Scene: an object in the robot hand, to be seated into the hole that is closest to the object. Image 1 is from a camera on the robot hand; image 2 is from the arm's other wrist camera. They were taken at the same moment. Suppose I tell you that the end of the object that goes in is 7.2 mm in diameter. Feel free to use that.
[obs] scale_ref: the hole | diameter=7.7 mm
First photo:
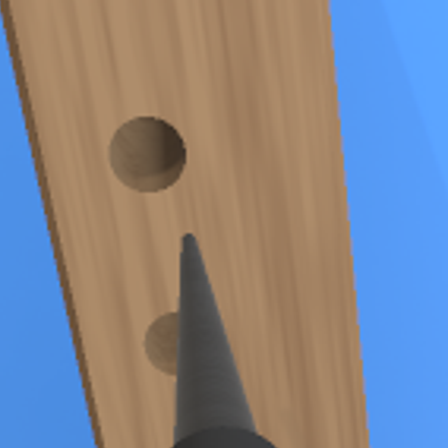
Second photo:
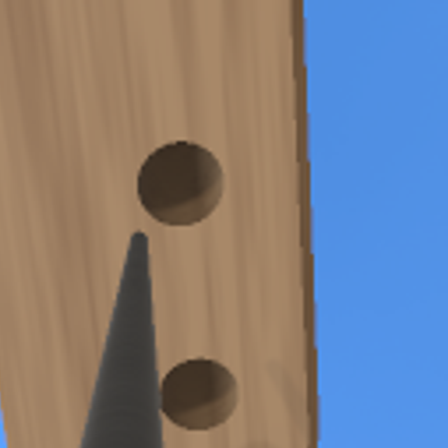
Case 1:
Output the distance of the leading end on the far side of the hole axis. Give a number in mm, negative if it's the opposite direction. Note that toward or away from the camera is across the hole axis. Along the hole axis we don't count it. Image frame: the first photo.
1.9

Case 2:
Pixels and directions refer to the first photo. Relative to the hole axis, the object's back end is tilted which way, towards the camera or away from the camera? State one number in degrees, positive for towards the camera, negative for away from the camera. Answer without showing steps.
1.0

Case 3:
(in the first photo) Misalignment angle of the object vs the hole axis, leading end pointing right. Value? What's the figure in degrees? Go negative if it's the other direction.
-2.3
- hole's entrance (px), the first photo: (147, 155)
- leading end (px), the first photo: (188, 240)
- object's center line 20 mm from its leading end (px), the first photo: (202, 340)
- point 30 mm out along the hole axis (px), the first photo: (146, 295)
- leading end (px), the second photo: (139, 239)
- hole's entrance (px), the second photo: (180, 184)
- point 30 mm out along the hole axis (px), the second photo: (188, 350)
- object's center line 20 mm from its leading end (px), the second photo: (128, 364)
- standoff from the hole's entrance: 15.3 mm
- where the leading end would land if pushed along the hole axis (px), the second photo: (138, 162)
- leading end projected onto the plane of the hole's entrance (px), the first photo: (186, 174)
